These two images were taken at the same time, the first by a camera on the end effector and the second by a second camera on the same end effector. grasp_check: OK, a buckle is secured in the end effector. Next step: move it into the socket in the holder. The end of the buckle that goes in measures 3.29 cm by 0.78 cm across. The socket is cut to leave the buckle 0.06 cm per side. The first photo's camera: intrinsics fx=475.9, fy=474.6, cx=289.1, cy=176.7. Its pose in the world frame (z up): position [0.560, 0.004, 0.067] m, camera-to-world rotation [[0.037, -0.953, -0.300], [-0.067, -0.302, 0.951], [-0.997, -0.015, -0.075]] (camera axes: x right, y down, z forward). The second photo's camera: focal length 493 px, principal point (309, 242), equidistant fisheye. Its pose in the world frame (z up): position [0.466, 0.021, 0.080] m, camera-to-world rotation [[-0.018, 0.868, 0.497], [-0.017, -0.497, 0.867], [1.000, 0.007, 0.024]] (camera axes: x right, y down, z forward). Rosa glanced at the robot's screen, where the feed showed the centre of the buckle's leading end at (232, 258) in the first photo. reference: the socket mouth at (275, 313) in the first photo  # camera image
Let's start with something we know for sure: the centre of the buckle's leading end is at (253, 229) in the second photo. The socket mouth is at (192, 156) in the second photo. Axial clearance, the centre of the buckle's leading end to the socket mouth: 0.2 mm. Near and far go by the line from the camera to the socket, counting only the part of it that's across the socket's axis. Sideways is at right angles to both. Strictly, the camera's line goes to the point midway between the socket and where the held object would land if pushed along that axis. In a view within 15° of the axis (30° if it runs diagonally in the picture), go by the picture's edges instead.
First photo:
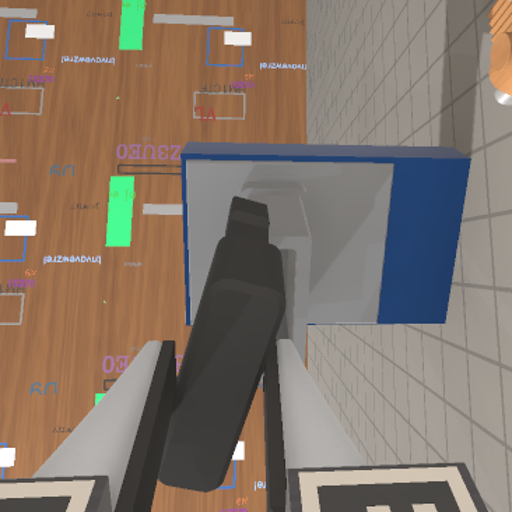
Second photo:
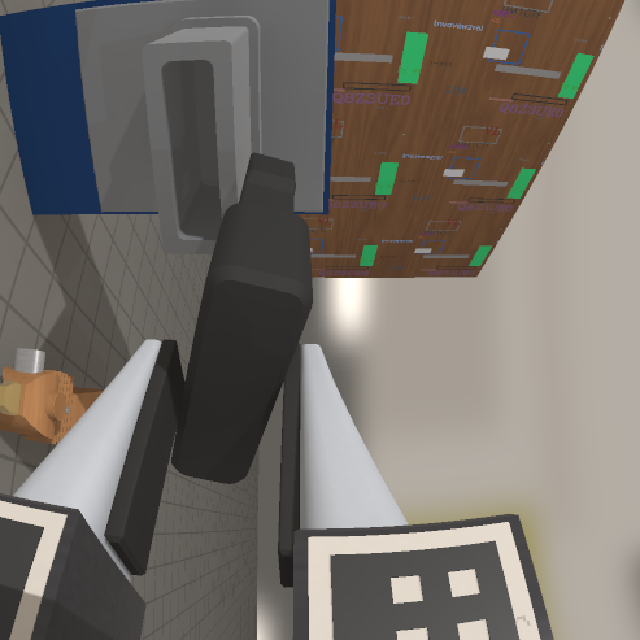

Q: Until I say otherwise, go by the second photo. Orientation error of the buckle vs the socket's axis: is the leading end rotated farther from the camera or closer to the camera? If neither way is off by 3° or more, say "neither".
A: neither

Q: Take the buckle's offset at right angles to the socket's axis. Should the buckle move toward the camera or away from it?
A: toward

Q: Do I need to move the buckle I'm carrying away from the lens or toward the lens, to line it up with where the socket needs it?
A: I need to move it toward the lens.

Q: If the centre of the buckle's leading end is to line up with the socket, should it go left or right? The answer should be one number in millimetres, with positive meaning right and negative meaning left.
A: -14.7

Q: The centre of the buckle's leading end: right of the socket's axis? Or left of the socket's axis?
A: right

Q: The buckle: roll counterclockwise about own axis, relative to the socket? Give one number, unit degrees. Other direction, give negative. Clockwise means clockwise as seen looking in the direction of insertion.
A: -15.6

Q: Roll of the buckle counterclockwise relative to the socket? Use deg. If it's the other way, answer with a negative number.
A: -15.6

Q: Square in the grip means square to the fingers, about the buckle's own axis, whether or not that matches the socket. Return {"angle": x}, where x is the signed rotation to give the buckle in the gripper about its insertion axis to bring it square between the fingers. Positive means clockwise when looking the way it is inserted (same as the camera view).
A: {"angle": -15.6}

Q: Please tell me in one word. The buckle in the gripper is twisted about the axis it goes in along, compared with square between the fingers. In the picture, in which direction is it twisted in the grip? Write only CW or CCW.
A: CW
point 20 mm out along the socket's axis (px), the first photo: (280, 371)
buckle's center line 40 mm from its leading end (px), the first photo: (217, 386)
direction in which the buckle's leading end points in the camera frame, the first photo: [-0.06, -0.30, 0.95]
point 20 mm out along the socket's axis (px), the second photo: (164, 205)
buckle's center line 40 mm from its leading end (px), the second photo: (230, 389)
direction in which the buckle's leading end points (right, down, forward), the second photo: [-0.03, -0.50, 0.87]
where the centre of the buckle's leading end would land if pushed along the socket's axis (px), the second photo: (253, 229)
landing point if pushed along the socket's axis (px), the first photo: (232, 258)
